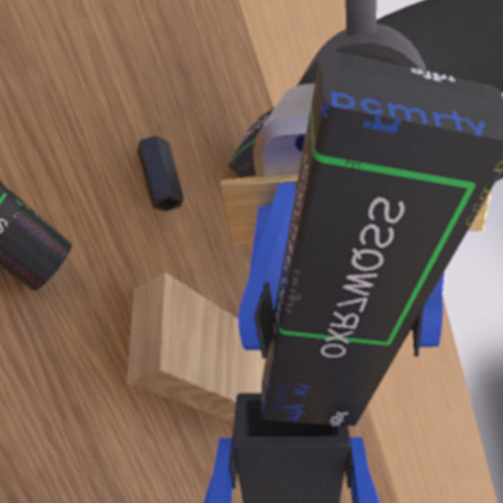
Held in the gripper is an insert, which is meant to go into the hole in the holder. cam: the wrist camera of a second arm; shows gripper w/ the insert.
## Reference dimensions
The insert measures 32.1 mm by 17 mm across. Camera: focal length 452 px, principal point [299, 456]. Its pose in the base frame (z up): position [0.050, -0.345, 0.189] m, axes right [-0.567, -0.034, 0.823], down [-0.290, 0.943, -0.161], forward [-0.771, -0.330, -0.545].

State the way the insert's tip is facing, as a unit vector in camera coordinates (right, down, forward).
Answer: [-0.18, 0.44, 0.88]

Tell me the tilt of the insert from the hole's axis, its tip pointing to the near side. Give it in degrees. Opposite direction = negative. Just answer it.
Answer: -9

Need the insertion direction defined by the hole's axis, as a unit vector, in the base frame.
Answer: [-0.79, 0.29, -0.54]

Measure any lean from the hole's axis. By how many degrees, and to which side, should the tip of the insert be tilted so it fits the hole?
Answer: 10° to the right

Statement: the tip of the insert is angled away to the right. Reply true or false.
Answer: false

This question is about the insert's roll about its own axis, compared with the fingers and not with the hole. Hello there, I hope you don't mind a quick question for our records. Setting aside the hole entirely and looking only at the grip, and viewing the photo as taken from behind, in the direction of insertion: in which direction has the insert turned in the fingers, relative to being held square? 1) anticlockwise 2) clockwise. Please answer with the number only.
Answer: 1

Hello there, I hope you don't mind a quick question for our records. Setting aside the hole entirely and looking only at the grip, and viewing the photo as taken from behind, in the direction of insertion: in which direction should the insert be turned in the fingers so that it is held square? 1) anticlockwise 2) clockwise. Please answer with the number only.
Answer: 2

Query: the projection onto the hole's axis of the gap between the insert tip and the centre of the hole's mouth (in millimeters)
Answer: 10

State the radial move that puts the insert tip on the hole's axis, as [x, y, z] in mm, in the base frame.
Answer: [3.3, -1.1, -5.3]

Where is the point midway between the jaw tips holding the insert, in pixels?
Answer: [337, 336]

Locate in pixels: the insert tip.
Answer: [309, 401]

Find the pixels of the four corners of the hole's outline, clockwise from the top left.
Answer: [246, 399], [335, 399], [338, 436], [243, 437]

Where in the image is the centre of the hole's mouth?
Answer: [291, 417]

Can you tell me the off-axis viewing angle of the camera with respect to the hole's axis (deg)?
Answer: 41

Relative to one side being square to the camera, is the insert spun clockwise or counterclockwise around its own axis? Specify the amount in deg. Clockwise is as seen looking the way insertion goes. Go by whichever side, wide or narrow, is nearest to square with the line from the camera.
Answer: 18 deg counterclockwise

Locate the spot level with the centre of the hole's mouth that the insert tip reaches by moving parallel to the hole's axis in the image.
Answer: [308, 420]

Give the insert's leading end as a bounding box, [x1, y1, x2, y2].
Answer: [260, 375, 357, 426]

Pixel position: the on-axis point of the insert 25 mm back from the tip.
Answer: [326, 352]
